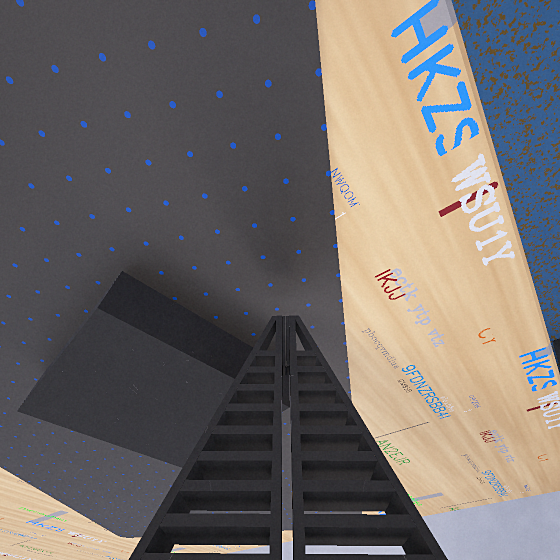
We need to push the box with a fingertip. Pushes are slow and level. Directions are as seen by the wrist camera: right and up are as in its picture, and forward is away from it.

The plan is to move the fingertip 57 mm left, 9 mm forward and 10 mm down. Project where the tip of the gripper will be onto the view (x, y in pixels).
[156, 341]

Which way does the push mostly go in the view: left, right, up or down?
left

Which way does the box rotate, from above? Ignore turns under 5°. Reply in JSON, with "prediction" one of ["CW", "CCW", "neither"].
{"prediction": "CCW"}
